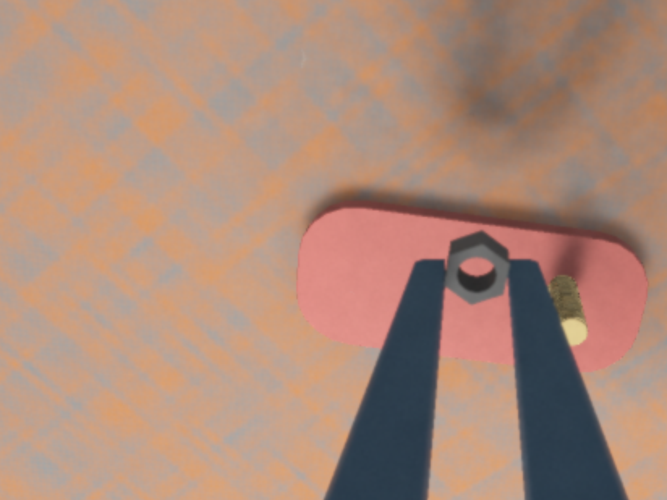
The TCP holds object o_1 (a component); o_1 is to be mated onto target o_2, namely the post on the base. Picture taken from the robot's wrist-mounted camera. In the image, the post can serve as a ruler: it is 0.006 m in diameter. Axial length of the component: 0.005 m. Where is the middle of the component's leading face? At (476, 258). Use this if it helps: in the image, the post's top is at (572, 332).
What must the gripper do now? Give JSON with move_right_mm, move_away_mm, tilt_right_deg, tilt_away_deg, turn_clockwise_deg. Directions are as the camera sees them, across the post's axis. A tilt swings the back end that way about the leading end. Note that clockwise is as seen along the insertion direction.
{"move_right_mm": 14.8, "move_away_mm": 18.5, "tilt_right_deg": -1, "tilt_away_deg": 0, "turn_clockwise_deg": 0}
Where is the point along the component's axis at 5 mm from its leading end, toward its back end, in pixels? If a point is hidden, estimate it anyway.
(476, 275)
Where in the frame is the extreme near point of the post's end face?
(570, 318)
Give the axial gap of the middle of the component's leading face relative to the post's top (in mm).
3.4
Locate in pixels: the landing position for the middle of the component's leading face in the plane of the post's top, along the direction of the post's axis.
(477, 248)
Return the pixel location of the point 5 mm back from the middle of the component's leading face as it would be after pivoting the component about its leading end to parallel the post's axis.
(476, 274)
